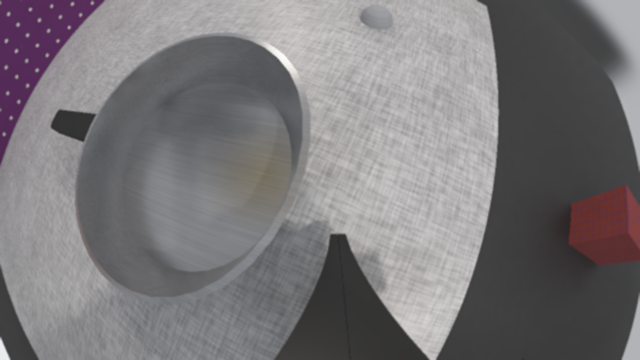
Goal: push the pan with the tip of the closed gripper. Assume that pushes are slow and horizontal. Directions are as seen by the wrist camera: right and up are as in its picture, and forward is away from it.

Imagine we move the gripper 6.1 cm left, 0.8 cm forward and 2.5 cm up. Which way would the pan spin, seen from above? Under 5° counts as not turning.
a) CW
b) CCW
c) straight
c
